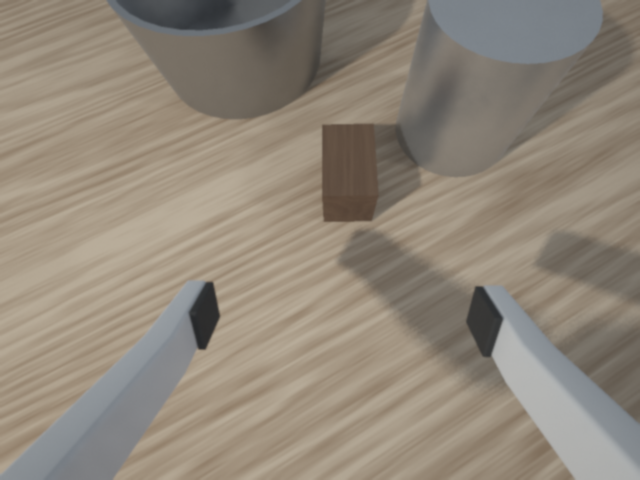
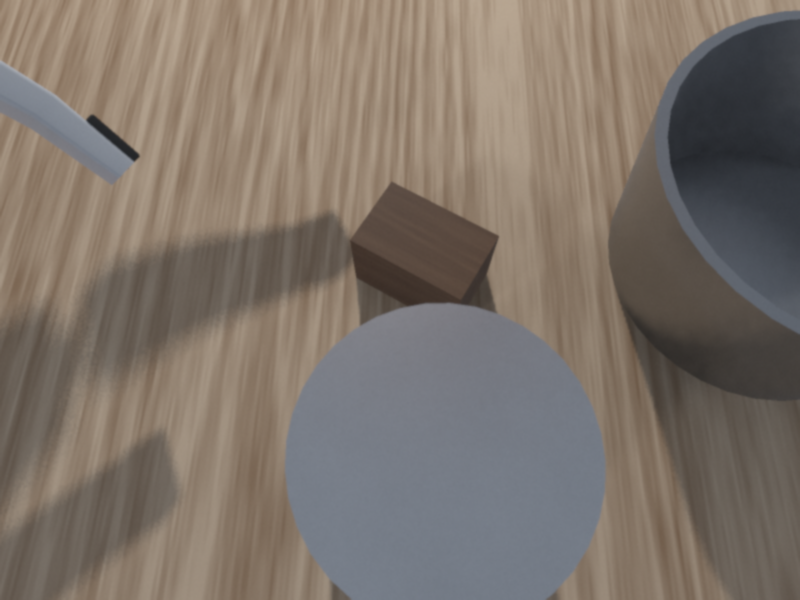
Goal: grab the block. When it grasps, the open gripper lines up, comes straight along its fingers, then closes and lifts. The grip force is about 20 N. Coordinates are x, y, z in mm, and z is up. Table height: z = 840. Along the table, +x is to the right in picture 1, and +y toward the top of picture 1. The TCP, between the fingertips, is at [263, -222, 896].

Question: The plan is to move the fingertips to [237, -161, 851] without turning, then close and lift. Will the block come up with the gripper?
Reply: No

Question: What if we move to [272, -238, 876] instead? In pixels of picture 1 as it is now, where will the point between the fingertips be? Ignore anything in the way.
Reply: [368, 361]

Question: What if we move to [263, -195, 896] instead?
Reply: [339, 221]

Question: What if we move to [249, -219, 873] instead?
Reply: [303, 306]

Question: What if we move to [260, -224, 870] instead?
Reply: [332, 321]
